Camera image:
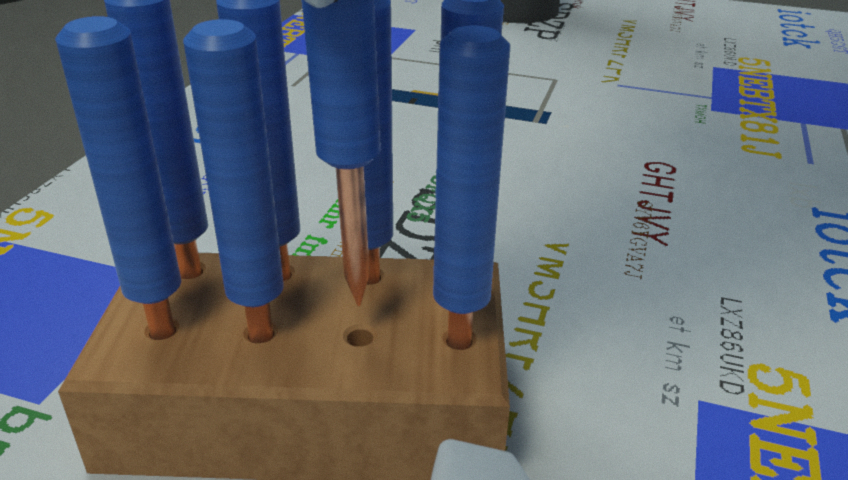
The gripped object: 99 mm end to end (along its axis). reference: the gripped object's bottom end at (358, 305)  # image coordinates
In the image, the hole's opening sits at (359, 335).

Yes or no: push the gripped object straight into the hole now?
Yes. It's lined up and straight, so slide it straight in.
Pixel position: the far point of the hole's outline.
(359, 326)
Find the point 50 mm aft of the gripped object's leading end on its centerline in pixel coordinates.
(344, 98)
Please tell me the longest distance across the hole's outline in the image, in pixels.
27 px
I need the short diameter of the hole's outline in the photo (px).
18 px
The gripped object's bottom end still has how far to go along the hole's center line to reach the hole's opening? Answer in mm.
9.1 mm
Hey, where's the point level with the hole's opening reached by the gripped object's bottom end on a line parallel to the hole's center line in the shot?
(360, 335)
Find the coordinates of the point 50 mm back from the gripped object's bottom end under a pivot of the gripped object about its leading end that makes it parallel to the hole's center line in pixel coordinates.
(350, 102)
